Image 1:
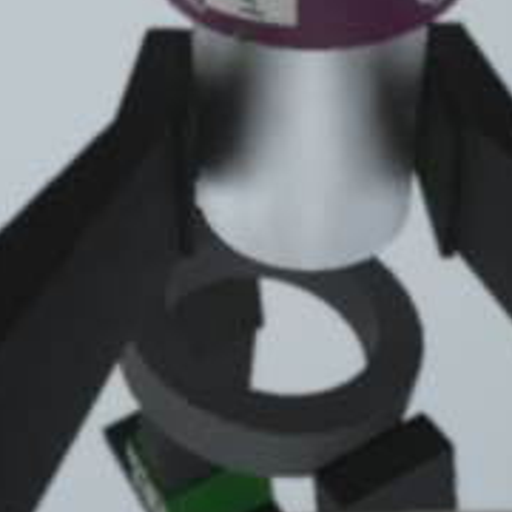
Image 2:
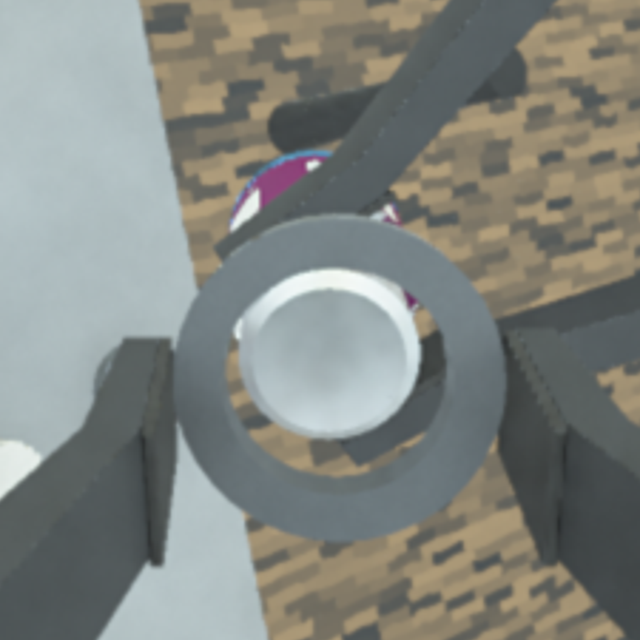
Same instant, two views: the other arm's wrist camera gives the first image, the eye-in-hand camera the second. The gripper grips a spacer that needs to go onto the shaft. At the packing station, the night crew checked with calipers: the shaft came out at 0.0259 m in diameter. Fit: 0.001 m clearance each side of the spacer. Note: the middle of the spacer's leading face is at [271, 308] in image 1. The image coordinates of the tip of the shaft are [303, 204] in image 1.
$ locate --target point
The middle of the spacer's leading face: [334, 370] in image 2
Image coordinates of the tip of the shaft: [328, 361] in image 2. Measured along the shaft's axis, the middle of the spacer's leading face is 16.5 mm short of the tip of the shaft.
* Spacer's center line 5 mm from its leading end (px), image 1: [265, 335]
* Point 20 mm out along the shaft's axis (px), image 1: [301, 312]
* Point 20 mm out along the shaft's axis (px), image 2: [335, 415]
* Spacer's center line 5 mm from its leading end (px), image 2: [335, 378]
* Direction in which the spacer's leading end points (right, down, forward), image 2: [0.14, -0.14, 0.98]
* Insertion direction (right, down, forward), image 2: [0.10, -0.30, 0.95]
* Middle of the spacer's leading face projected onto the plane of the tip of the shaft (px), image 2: [329, 329]
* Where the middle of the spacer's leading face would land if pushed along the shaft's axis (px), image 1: [271, 218]
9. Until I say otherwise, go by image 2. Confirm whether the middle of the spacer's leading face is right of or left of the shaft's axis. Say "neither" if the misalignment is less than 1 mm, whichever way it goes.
neither
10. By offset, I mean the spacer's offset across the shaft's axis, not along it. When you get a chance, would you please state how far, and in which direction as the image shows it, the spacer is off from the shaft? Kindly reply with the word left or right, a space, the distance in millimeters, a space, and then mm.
right 0.7 mm
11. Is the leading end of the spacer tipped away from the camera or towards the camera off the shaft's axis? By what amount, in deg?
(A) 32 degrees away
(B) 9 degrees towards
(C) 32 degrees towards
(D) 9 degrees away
D
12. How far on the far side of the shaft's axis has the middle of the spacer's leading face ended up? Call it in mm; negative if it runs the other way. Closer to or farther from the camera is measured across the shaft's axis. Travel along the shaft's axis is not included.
-4.7
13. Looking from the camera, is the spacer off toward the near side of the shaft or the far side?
Near side
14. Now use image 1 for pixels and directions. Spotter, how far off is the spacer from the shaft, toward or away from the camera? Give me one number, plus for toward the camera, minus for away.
+2.7 mm
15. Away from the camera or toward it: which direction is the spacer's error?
Toward the camera.
